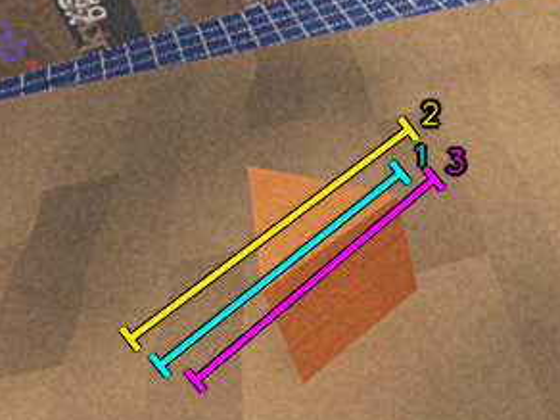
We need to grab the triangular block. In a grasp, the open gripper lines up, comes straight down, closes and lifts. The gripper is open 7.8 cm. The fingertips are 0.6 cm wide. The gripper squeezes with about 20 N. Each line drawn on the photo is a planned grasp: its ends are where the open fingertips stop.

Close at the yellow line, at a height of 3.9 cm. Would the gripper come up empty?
Yes.
